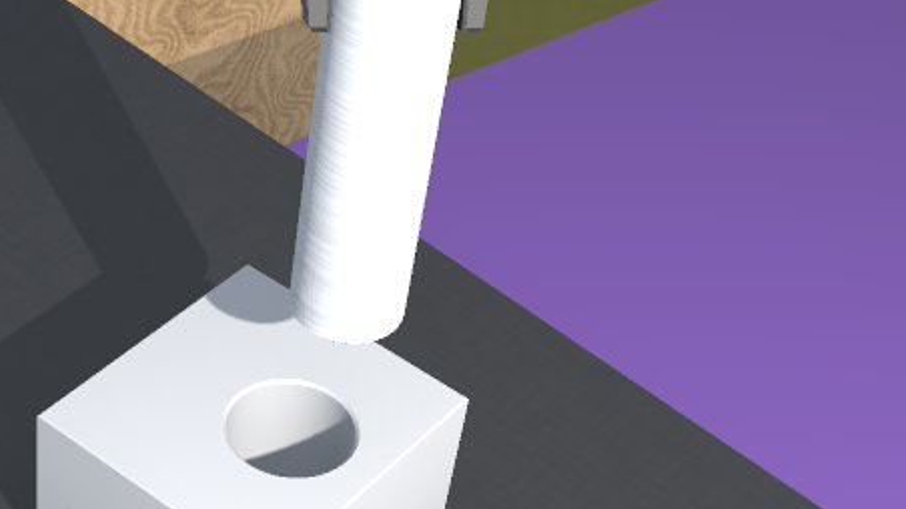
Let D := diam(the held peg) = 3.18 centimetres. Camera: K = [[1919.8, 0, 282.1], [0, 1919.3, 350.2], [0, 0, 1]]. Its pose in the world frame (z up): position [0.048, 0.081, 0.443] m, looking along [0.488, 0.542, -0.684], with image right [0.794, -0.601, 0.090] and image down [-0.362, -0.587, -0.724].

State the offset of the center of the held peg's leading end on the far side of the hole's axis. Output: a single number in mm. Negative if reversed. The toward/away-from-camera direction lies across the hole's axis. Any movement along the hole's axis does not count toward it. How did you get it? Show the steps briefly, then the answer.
Tip at (345, 308), hole at (291, 427)
Gap along the axis ≈ 36.6 mm
Pushed straight in, it lands at (331, 403)
Its miss has a component of 29.7 px away from the camera
Scale that way ≈ 2.48 px/mm
Offset = 29.7 / 2.48 = 12.0 mm
Answer: 12.0
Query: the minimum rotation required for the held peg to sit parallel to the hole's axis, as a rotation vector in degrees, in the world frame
[0, 0, 0]
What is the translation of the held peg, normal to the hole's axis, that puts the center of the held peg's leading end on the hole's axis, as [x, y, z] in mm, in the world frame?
[-15.7, -1.5, 0.0]
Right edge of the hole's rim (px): (356, 436)
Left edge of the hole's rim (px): (226, 417)
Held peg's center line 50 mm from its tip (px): (368, 164)
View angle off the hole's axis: 45°
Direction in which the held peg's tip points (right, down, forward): [-0.09, 0.72, 0.68]
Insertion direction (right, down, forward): [-0.09, 0.72, 0.68]
